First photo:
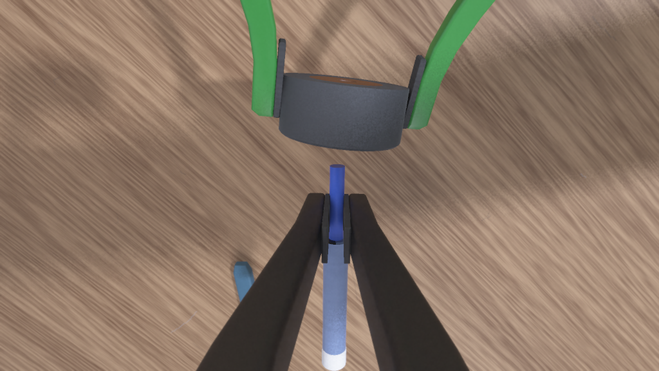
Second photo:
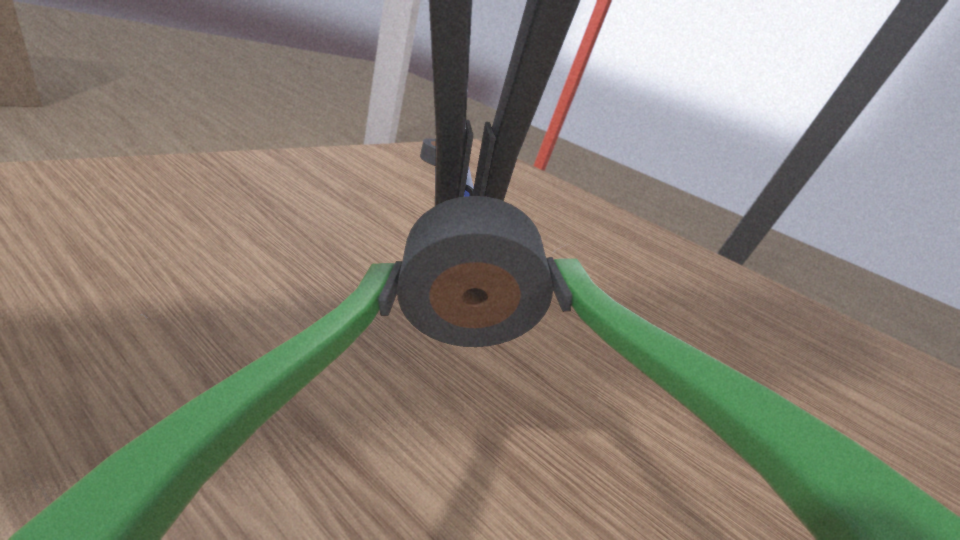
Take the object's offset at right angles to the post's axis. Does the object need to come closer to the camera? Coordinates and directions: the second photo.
No.
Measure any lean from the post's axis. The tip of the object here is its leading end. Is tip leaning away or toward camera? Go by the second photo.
away
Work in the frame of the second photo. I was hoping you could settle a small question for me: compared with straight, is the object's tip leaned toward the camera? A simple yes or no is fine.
No
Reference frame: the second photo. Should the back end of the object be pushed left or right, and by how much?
Right, 5°
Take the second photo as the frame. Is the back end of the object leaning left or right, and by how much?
Left, 5°
